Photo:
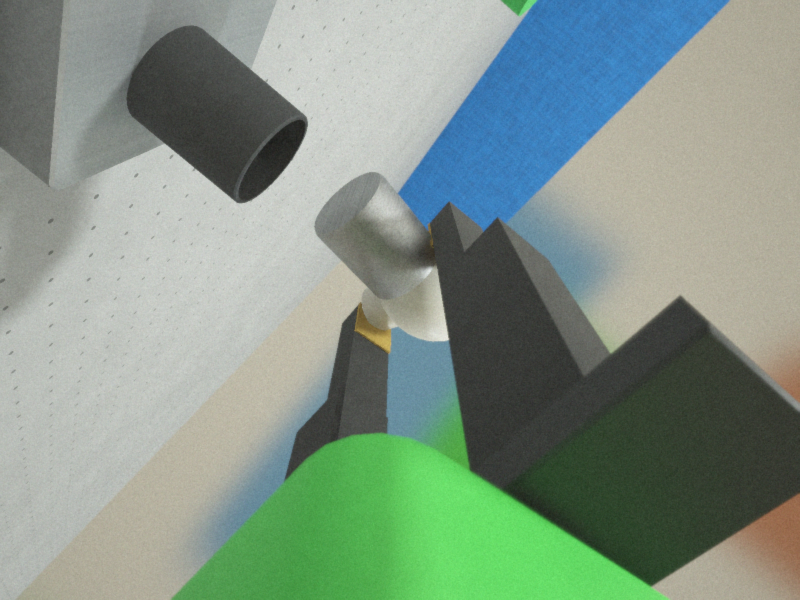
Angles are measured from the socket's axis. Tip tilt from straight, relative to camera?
29° toward the camera.
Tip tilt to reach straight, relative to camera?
29° away from the camera.
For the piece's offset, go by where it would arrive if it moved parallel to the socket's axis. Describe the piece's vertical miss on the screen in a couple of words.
Too far up
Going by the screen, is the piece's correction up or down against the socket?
The correction is down on the screen.
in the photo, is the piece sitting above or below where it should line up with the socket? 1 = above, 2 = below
1
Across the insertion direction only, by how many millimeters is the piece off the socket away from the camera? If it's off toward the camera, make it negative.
+8.8 mm
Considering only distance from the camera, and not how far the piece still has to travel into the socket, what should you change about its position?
Move it closer to the camera
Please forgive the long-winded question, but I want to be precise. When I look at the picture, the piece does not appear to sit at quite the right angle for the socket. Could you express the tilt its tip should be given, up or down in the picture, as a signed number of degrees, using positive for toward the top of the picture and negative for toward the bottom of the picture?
-8°
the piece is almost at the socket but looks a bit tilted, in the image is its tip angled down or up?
its tip is angled up.
